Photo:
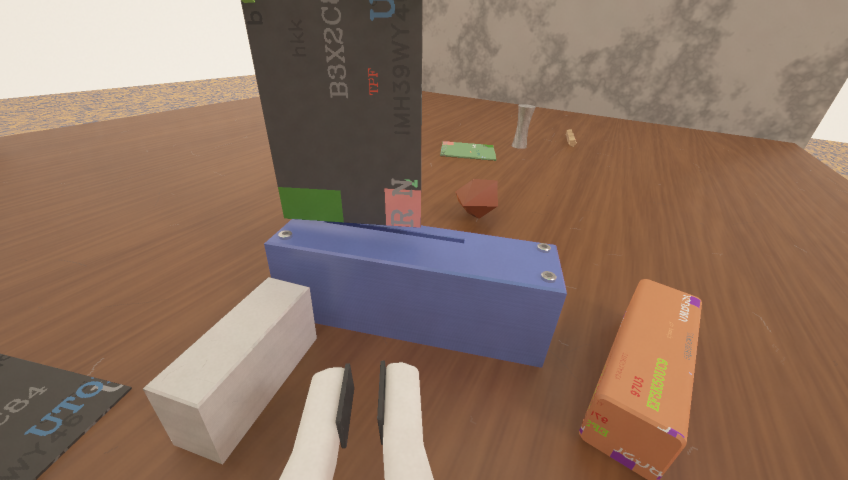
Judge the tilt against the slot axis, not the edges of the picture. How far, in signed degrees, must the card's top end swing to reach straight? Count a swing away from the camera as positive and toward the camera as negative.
-2°

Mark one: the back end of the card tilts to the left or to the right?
left

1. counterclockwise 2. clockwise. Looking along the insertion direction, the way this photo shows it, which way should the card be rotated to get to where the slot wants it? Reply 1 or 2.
2

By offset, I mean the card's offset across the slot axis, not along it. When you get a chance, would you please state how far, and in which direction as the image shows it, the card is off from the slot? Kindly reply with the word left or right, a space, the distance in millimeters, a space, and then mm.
left 16.0 mm
